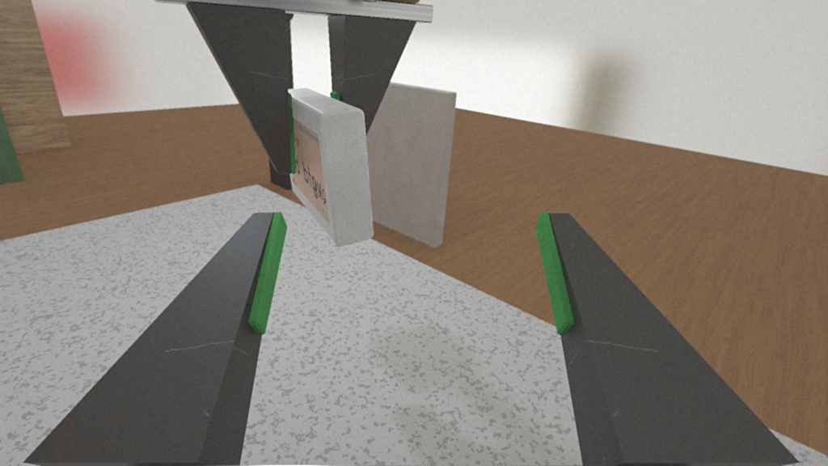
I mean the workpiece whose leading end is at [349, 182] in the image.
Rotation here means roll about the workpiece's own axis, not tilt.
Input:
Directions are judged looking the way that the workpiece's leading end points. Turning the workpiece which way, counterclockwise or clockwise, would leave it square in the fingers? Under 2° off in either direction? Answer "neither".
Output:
counterclockwise

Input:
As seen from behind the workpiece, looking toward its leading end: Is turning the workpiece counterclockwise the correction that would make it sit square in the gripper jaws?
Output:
yes

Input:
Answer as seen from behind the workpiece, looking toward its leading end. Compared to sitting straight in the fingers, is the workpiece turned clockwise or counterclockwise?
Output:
clockwise

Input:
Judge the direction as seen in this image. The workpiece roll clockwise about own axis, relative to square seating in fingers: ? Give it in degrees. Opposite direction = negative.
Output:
-5
